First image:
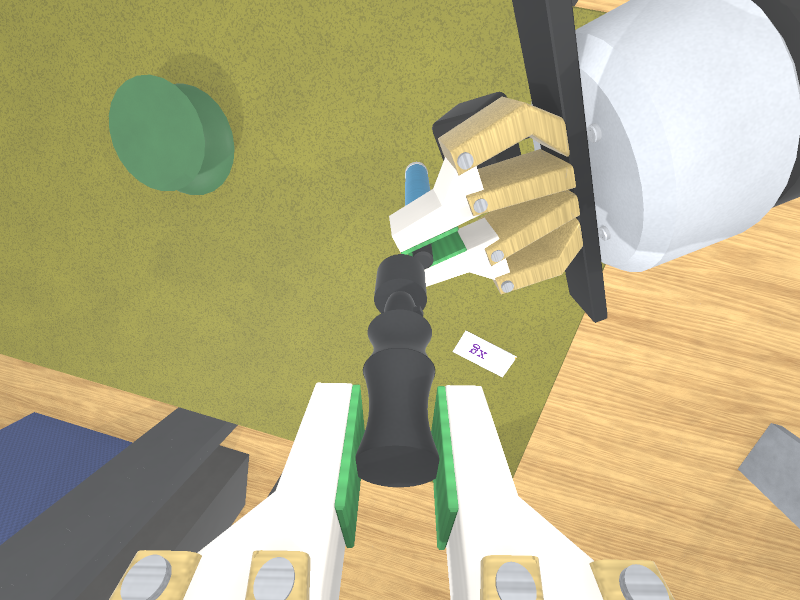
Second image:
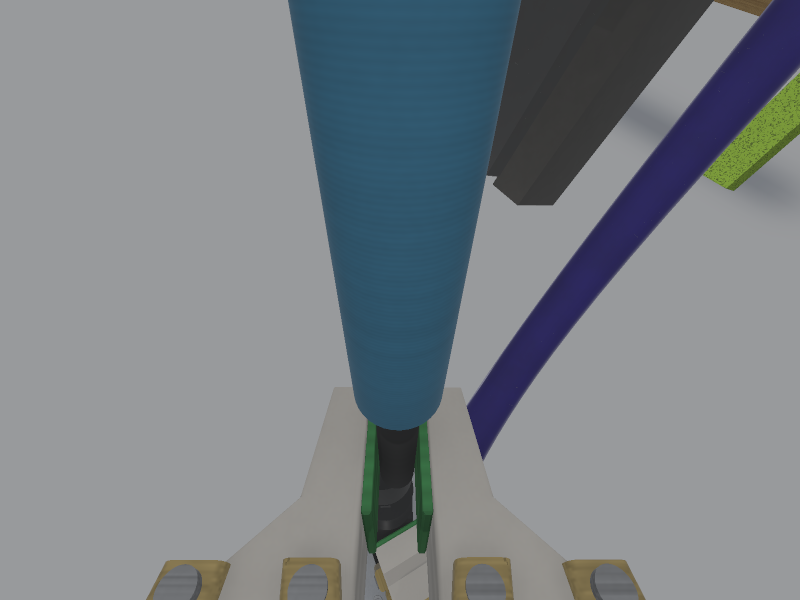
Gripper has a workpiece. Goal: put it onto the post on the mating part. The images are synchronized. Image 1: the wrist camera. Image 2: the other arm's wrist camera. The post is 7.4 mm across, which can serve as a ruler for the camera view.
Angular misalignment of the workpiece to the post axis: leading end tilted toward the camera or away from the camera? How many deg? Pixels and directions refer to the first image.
Toward, 1°
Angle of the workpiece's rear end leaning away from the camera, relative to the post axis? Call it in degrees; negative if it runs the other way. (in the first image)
1
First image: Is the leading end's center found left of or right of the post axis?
Left
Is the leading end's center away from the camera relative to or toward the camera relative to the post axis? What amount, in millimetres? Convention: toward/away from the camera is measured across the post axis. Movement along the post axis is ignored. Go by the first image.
Toward, 1 mm
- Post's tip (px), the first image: (423,262)
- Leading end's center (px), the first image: (400,274)
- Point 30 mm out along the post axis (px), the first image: (427,318)
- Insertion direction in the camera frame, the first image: [0.02, -0.62, 0.79]
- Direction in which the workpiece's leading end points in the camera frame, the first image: [0.01, -0.63, 0.78]
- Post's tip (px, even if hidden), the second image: (396,471)
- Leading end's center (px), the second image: (382,455)
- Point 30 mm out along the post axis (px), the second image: (396,508)
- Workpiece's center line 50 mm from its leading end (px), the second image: (388,507)
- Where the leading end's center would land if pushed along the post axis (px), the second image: (381,441)
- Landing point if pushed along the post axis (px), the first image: (401,260)
